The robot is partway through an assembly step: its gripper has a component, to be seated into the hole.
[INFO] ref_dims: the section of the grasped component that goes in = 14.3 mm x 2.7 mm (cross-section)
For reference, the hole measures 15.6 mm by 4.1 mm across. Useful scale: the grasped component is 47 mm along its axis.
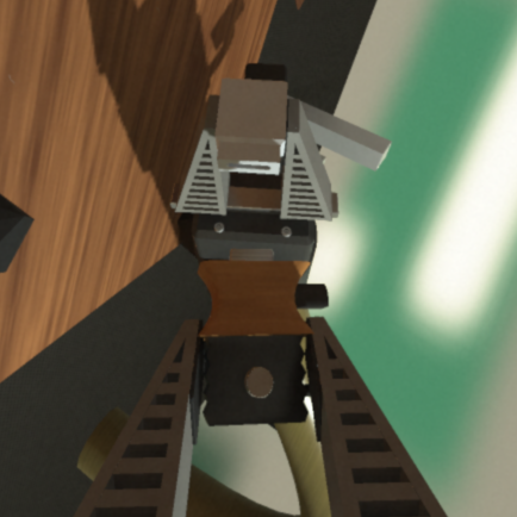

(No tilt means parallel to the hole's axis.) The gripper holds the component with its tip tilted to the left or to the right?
The tip is tilted to the left.
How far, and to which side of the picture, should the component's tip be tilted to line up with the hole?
5° to the right
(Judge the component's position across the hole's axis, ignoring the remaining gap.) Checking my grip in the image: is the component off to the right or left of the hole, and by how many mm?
Right, 3 mm
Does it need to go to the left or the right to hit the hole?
left
